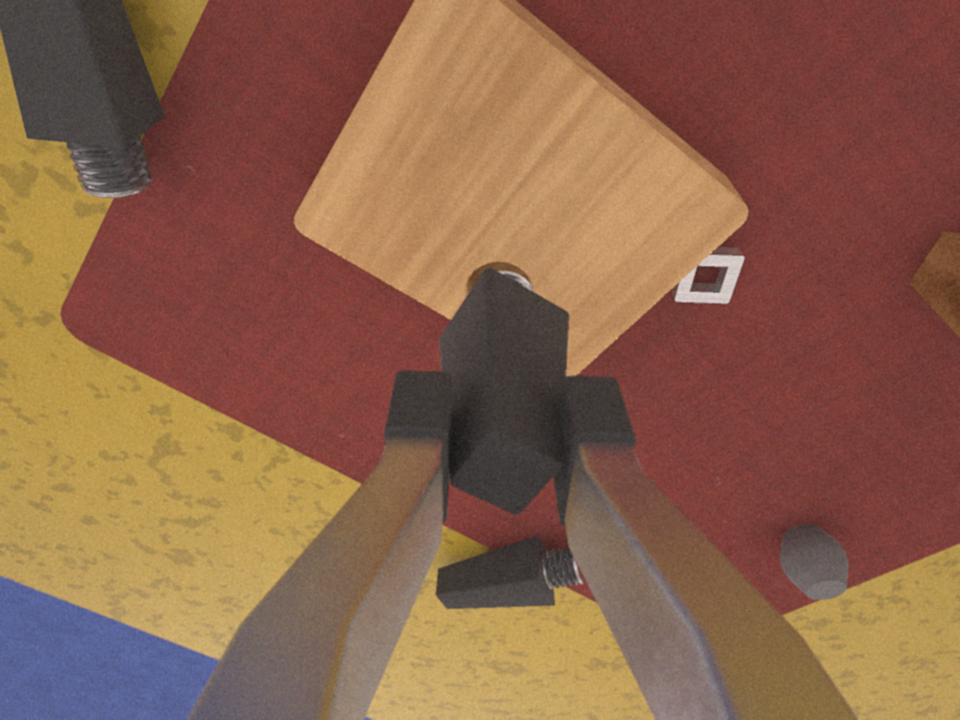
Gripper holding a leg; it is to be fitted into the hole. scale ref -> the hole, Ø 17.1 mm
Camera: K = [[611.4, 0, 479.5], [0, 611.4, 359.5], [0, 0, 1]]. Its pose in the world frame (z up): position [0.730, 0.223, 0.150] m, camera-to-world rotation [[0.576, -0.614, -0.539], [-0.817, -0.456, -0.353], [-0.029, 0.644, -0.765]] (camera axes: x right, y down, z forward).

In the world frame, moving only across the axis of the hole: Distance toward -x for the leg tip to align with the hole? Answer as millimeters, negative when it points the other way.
5.5
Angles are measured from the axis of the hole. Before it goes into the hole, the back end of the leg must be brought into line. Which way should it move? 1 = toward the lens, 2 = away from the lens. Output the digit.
2
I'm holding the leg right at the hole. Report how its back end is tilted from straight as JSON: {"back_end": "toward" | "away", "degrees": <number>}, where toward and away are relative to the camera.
{"back_end": "toward", "degrees": 8}
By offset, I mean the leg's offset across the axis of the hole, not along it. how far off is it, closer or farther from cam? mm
closer, 6.0 mm
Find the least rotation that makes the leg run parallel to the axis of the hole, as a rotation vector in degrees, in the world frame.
[5, -7, 0]
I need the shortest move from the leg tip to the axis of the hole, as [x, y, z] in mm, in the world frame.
[-5.5, -2.7, 0.0]
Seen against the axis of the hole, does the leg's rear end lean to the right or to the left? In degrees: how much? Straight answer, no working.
0°
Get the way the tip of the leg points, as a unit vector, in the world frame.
[-0.12, -0.08, -0.99]
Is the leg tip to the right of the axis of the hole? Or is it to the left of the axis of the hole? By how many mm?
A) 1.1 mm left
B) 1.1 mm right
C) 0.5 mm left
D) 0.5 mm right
B
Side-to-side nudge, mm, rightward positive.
-1.1 mm
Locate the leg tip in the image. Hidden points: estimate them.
(502, 299)
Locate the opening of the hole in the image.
(498, 291)
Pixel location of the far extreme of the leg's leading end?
(502, 326)
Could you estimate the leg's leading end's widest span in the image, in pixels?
61 px
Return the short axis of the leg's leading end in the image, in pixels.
54 px
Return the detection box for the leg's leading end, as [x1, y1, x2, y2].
[472, 271, 533, 326]
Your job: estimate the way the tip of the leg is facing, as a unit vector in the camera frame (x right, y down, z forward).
[0.03, -0.52, 0.85]
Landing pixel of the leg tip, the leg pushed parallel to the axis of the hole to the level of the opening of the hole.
(502, 271)
